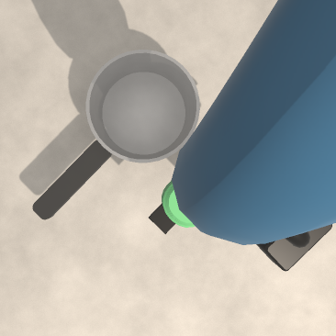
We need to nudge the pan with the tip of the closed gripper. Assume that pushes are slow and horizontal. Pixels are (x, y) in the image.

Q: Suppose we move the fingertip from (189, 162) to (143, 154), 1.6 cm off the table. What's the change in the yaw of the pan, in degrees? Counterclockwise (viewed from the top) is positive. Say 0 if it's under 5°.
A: -15
